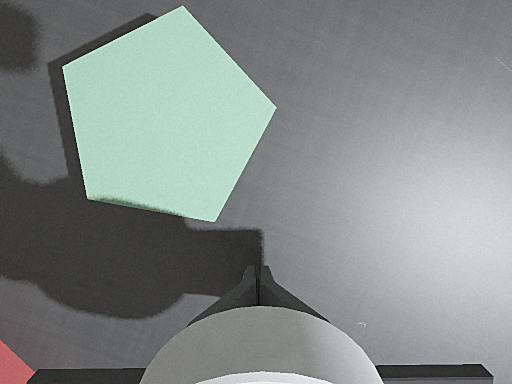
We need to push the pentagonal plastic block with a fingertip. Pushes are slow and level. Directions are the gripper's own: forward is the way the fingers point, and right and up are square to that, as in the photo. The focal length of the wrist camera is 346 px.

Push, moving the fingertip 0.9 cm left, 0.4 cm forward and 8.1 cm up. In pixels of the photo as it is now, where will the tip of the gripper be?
[236, 120]

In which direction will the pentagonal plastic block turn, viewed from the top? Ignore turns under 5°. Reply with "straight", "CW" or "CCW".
CCW

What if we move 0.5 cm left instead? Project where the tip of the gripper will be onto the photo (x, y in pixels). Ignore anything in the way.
[247, 287]
